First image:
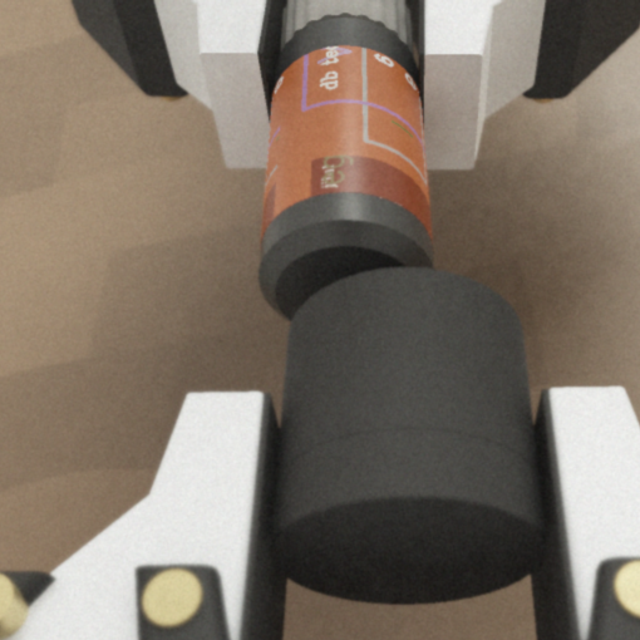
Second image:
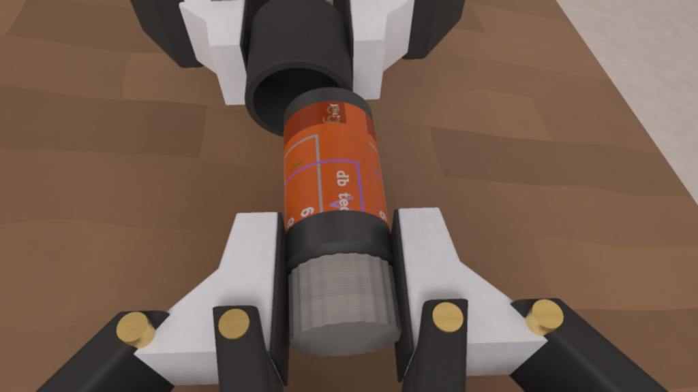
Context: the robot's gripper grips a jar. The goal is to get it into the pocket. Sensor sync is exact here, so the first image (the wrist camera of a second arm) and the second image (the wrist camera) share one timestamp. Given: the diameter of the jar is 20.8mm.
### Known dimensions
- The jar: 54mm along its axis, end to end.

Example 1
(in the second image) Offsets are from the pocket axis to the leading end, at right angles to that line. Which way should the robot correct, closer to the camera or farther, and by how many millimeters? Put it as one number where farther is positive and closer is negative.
+2 mm
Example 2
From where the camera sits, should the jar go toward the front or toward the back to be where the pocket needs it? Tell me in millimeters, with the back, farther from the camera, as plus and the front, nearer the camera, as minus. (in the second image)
+2 mm
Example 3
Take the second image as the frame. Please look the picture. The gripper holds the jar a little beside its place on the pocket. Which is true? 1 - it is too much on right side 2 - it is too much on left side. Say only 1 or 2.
1
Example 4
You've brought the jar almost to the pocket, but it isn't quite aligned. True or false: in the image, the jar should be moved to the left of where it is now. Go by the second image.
True
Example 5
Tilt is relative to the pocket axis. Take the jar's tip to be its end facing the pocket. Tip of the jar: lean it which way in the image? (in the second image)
Right
